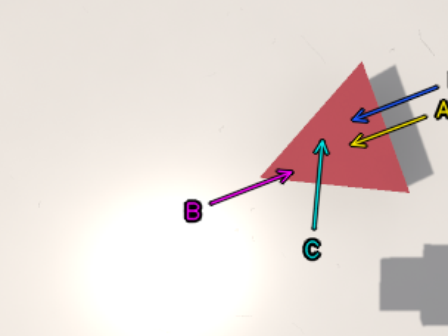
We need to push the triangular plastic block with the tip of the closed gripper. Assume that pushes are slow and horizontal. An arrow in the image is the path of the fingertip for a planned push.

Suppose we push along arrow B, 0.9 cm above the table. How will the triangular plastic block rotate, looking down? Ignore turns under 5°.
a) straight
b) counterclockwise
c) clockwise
a
